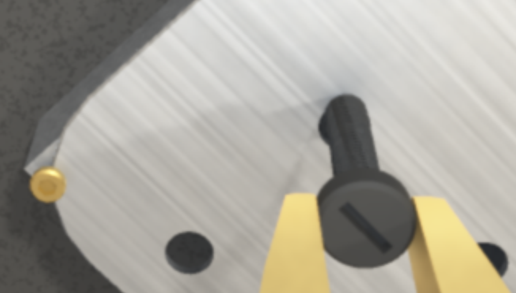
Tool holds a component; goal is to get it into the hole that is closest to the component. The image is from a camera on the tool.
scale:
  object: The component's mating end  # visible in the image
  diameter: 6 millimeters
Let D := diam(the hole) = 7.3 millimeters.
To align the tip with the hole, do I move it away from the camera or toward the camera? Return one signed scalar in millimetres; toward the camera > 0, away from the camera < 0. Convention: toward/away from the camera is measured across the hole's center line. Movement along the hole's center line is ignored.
-2
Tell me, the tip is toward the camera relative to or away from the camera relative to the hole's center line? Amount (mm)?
Toward, 2 mm
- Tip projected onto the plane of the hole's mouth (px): (345,111)
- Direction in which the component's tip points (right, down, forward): [0.13, -0.35, 0.93]
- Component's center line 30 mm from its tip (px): (363,216)
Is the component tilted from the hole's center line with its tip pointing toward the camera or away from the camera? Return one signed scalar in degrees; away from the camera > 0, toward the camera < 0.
1
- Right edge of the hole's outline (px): (370,120)
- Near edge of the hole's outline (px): (338,103)
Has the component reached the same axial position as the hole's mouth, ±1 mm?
Yes
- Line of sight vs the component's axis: 24 deg
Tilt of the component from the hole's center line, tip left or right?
Right
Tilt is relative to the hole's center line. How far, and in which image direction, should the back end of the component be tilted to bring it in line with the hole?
2° to the right
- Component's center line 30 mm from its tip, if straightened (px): (375,217)
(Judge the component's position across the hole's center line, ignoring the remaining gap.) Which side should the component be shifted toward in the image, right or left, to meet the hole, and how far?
Left, 1 mm
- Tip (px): (346,112)
